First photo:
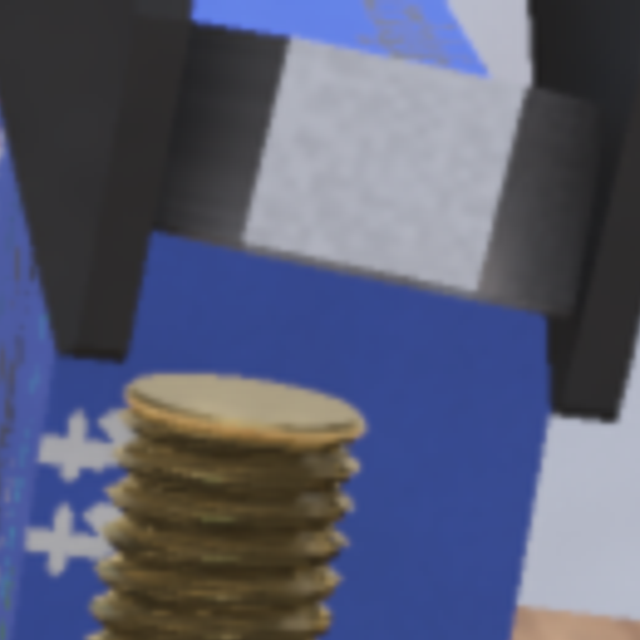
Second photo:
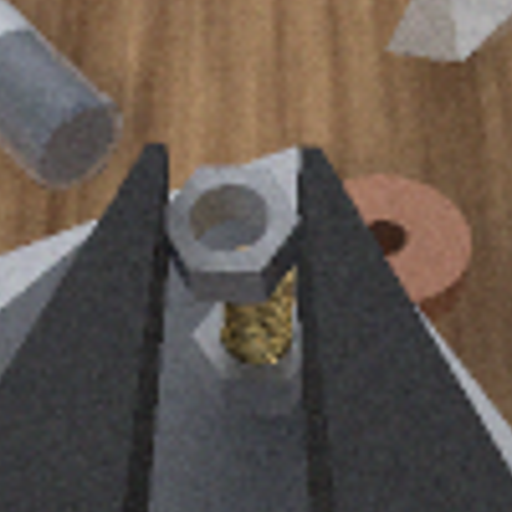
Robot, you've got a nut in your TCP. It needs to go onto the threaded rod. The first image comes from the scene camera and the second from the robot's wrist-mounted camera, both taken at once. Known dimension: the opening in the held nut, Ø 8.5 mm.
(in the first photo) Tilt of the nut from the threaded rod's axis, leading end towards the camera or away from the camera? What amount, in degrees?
towards, 9°

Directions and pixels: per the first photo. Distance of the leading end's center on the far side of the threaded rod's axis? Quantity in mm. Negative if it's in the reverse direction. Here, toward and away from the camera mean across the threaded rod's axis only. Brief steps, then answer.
The first photo: leading end at x=348, y=273, threaded rod at x=245, y=399
The second photo: leading end at x=234, y=253, threaded rod at x=259, y=269
Let g be the gap along the axis, d the offset away from the first photo's camera, and s the offset to the right in the first photo
s ≈ 2.6 mm
In the first photo it looks 4.4 mm out along the axis: 0.98 g + 0.18 d = 4.4
In the second photo it looks 1.6 mm out along the axis: 0.65 g - 0.76 d + 0.05 s = 1.6
Solving: g = 4.2 mm, d = 1.6 mm
So: 1.6

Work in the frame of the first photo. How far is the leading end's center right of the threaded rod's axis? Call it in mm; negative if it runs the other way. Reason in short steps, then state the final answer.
Leading end at x=348, y=273, threaded rod at x=245, y=399
Gap along the axis ≈ 4.2 mm
Pushed straight on, it lands at x=327, y=400
Its miss has a component of 81.4 px right
Scale that way ≈ 31.35 px/mm
Offset = 81.4 / 31.35 = 2.6 mm
So: 2.6

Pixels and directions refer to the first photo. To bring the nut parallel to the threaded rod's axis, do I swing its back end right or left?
left
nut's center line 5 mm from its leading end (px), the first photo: x=385, y=119
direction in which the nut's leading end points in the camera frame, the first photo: [-0.20, 0.96, 0.17]
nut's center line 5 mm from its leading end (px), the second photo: x=230, y=227
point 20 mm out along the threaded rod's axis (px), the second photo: x=263, y=138
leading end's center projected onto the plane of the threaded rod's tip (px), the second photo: x=234, y=278
